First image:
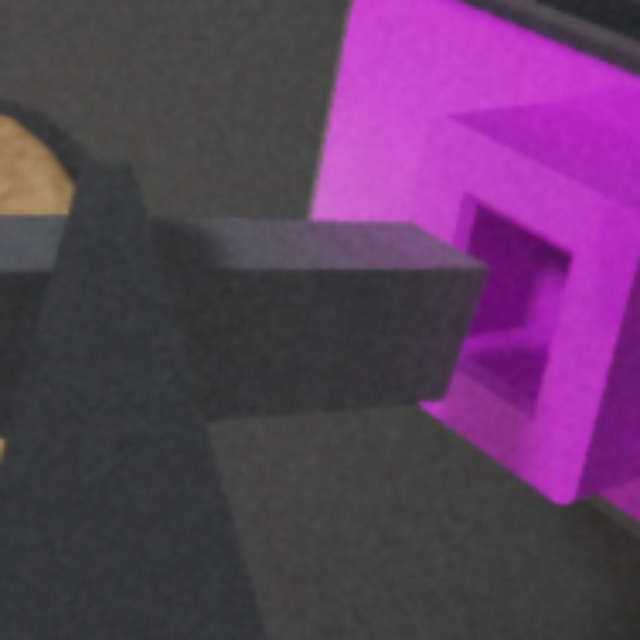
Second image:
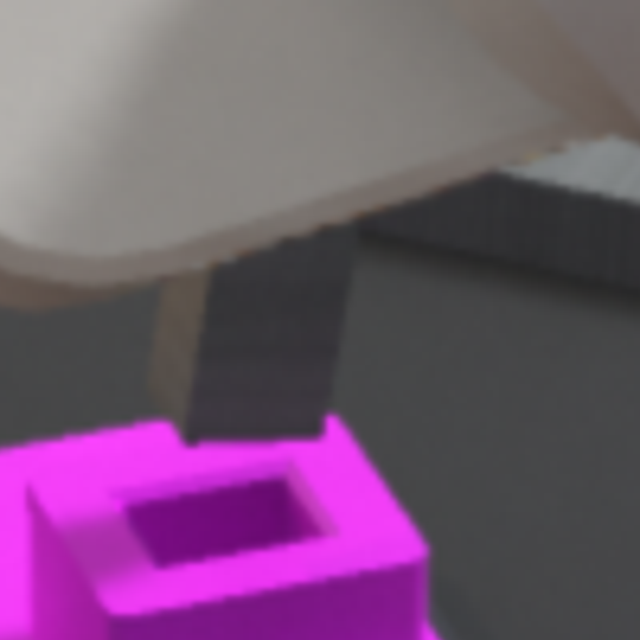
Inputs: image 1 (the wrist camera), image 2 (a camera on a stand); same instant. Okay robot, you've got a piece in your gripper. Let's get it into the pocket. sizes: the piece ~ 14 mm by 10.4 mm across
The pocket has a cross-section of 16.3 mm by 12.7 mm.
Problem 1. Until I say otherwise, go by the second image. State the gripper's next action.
Swing the piece's back end 9° left and 3° closer to the camera, pivoting on its tip. Move the piece 1 mm left. Then slide it straight in.
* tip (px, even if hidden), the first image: x=430, y=310
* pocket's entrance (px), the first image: x=498, y=303
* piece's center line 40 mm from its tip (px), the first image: x=101, y=320
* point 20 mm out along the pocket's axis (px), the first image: x=351, y=336
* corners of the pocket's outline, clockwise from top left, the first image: x=469, y=204, x=565, y=257, x=528, y=405, x=437, y=345
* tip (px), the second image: x=234, y=419
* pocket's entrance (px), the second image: x=224, y=512
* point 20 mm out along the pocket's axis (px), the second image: x=224, y=323
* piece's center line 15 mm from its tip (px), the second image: x=258, y=272
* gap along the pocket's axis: 10 mm
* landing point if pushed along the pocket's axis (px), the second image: x=234, y=511
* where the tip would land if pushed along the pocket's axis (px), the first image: x=500, y=294
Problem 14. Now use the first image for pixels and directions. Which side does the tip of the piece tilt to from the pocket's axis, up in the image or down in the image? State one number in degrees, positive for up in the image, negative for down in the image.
-7
